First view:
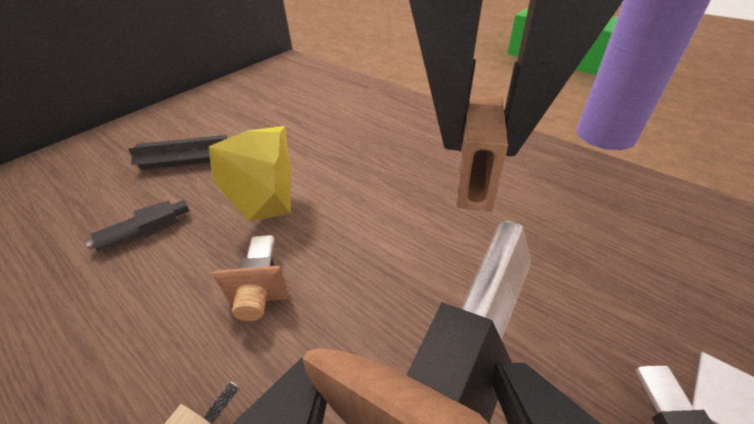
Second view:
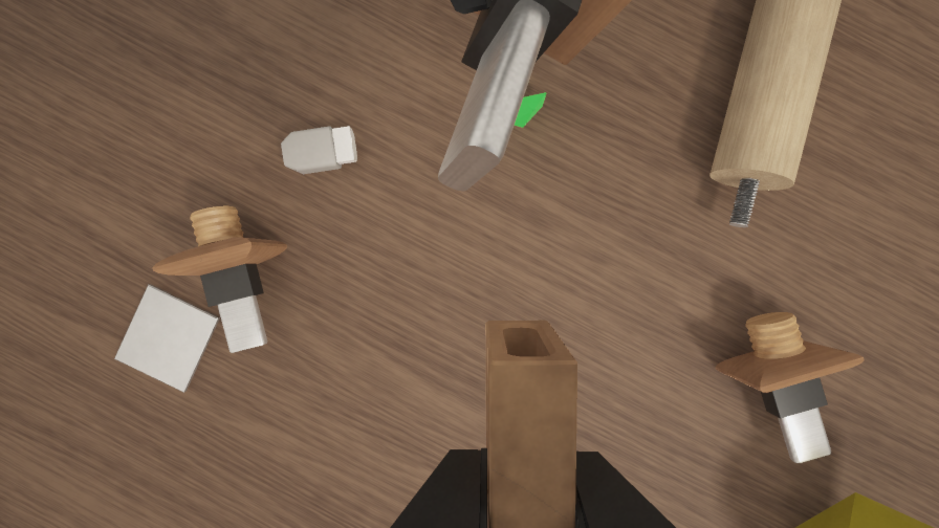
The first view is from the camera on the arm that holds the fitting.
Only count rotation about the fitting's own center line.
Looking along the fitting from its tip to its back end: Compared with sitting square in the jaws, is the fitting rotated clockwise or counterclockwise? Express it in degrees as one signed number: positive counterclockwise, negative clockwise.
-27
